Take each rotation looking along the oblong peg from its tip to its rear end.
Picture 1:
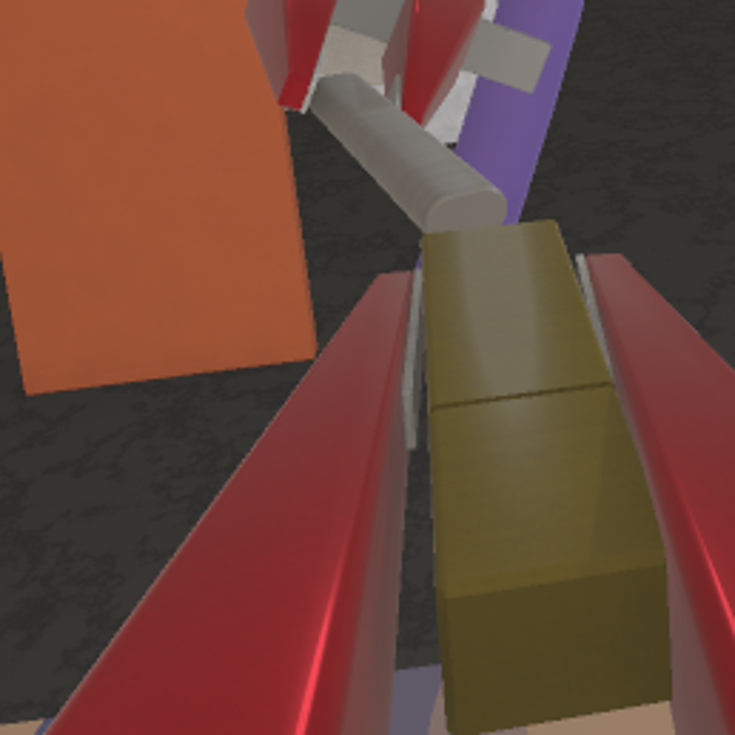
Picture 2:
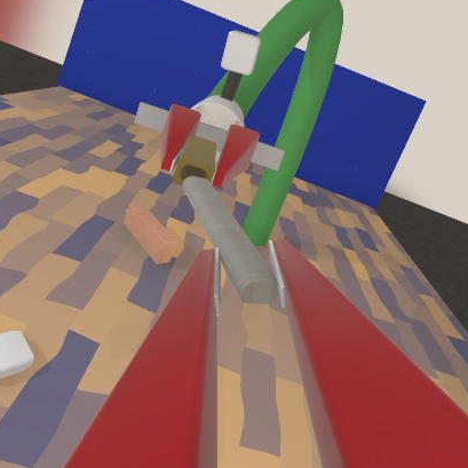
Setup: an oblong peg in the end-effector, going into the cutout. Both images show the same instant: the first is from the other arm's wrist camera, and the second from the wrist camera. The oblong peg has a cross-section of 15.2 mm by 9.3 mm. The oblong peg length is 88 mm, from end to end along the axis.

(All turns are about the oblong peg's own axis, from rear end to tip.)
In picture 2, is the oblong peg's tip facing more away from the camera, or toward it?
away
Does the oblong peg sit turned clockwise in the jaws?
no
